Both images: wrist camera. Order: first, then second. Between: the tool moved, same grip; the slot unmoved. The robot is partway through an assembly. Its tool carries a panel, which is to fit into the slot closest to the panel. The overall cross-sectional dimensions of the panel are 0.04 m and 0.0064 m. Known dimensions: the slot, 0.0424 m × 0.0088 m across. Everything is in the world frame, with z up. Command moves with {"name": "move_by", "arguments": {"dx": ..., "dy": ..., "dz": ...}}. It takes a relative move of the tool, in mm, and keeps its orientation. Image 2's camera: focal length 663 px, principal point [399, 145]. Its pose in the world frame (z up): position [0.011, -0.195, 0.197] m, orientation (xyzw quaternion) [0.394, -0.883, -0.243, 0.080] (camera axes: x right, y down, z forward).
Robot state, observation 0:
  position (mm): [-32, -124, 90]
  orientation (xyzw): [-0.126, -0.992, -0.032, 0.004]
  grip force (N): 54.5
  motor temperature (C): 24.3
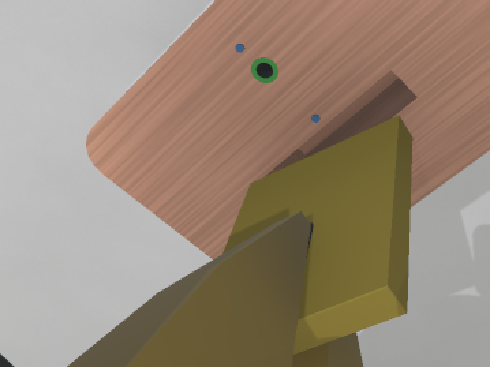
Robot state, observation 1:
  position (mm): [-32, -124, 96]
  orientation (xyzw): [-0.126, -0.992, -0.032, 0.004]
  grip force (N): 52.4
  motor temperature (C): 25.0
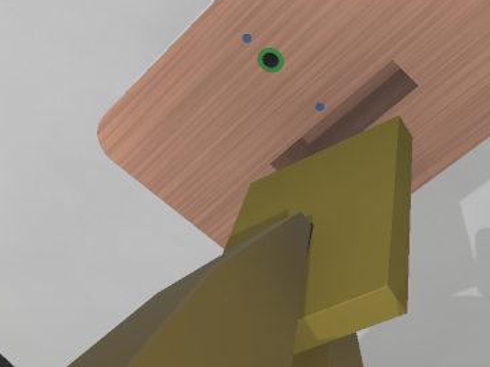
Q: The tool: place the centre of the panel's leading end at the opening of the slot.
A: {"name": "move_by", "arguments": {"dx": 2, "dy": -4, "dz": -10}}
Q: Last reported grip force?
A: 52.4 N
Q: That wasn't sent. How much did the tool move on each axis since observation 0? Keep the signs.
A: [0, 0, 6]
